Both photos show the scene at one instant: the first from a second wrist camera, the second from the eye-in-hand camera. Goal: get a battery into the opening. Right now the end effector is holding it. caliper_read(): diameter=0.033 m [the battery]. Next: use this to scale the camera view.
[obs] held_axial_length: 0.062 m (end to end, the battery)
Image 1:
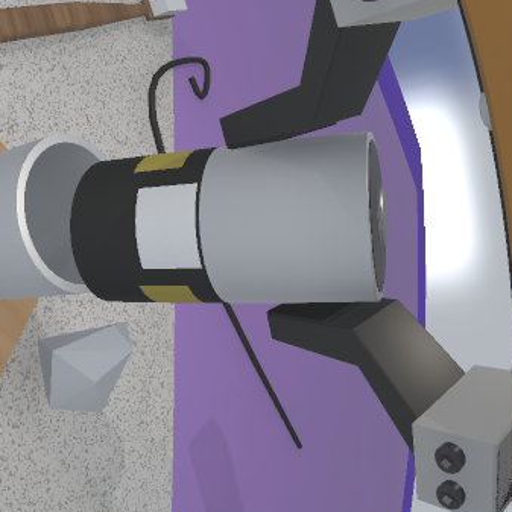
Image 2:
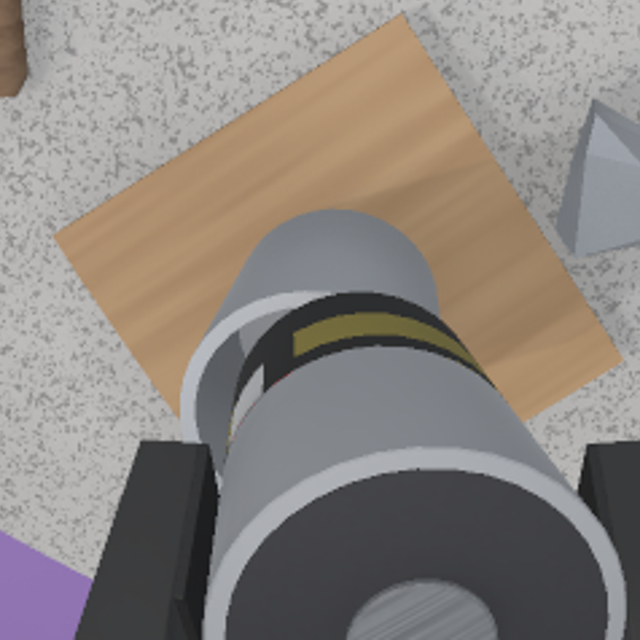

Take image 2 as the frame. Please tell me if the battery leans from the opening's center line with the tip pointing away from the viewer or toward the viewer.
Away

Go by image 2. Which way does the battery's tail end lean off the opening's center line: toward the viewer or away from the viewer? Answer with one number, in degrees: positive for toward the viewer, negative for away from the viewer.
+7

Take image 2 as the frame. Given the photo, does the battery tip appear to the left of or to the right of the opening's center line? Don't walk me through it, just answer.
Right

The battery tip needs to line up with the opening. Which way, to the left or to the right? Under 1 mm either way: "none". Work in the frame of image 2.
Left

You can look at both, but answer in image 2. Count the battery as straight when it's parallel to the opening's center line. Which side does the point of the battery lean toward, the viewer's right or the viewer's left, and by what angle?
The viewer's left, 6°

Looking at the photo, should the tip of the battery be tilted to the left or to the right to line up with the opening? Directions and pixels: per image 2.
To the right.

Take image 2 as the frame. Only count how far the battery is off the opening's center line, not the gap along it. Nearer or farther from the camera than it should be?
nearer

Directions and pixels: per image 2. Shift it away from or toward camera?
Away
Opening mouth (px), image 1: (77, 212)
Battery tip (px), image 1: (110, 231)
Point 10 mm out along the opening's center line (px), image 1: (110, 205)
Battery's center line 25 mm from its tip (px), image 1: (209, 225)
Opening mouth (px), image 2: (314, 419)
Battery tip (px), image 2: (358, 410)
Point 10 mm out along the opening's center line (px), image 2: (308, 450)
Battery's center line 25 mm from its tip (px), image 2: (376, 478)
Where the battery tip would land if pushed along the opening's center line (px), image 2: (360, 396)
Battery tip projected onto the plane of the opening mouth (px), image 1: (94, 233)
